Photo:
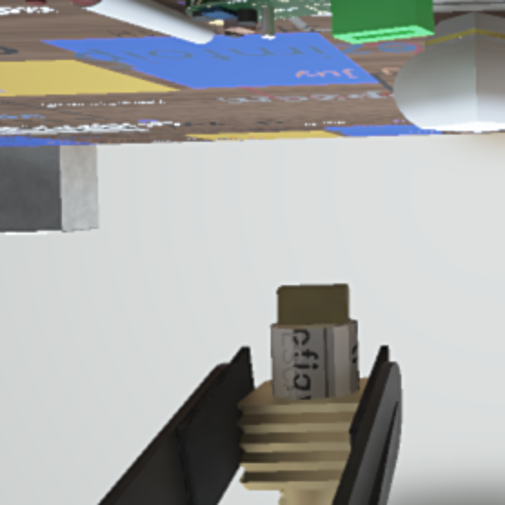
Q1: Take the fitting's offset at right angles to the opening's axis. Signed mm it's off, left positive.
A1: 18 mm
